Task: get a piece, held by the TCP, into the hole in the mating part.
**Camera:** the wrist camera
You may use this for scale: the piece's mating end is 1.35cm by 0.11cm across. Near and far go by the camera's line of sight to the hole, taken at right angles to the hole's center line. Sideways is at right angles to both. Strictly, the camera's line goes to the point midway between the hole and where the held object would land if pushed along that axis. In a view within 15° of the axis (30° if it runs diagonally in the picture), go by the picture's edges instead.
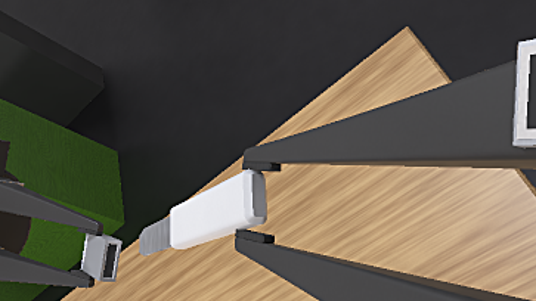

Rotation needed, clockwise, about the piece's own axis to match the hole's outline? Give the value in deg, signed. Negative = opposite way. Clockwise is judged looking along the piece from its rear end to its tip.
2
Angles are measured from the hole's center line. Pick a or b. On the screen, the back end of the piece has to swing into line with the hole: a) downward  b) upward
a
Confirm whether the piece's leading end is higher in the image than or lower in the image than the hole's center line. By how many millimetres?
Higher, 13.3 mm
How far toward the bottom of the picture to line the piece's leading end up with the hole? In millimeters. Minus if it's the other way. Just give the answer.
13.3
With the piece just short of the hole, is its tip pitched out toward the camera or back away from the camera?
Back away from the camera
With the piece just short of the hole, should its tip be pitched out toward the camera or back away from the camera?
Out toward the camera
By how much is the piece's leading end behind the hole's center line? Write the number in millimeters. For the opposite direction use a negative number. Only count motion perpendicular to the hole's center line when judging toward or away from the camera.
6.1
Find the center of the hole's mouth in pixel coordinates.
(110, 260)
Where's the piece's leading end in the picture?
(139, 244)
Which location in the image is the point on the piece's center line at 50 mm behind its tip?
(177, 228)
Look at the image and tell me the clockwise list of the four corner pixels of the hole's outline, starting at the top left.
(108, 243), (117, 244), (112, 278), (103, 277)
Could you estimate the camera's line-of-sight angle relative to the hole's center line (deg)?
21 degrees
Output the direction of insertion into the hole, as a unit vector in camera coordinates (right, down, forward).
[-0.51, 0.02, 0.86]
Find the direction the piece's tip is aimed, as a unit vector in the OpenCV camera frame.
[-0.45, 0.29, 0.84]
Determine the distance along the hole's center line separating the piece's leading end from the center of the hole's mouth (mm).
10.7 mm
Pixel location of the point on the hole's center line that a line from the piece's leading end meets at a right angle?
(117, 264)
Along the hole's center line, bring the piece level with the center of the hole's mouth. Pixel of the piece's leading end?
(132, 241)
